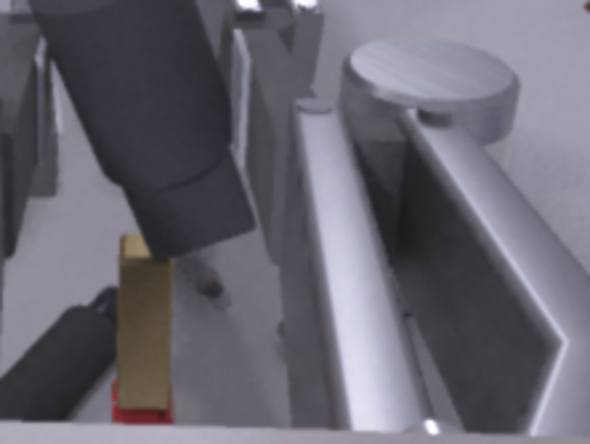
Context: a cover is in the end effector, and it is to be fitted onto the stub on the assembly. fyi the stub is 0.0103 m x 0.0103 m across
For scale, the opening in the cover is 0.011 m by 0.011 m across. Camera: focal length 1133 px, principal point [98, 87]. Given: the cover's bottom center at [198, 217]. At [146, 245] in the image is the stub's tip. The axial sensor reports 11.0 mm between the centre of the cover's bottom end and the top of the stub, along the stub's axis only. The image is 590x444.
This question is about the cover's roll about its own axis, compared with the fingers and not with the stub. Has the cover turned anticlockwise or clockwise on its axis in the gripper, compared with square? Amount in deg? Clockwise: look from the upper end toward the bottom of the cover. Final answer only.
6° anticlockwise
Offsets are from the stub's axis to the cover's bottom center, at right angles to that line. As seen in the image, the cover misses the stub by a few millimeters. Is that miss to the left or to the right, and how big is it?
To the right, 9 mm
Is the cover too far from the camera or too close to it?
Too close to the camera, by 7 mm.
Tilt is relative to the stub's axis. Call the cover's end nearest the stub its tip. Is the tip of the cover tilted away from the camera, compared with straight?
Yes
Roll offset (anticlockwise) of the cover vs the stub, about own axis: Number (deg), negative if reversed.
5
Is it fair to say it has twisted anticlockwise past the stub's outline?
Yes
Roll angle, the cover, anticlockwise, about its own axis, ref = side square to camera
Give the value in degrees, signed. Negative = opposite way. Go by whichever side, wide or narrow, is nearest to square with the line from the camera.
-5
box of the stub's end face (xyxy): [123, 232, 169, 258]
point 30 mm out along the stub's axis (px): [150, 101]
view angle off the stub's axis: 58°
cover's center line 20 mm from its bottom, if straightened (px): [202, 115]
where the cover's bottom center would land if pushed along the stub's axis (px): [195, 269]
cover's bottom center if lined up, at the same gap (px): [147, 194]
